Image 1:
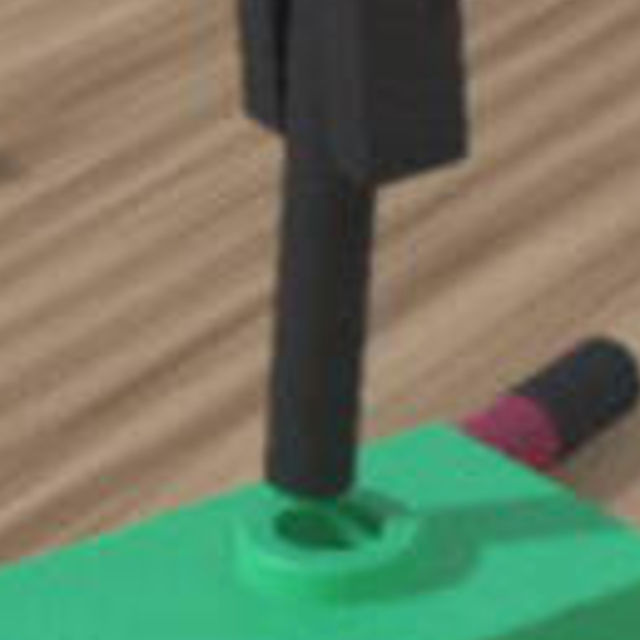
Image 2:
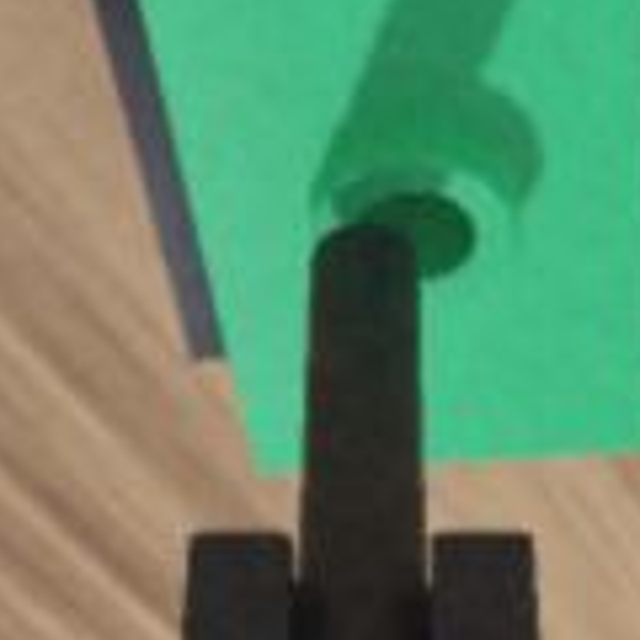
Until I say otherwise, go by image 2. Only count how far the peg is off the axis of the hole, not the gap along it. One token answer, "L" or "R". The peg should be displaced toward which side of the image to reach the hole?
R
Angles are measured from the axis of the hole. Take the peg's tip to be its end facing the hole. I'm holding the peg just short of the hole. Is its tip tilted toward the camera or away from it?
Away from the camera.
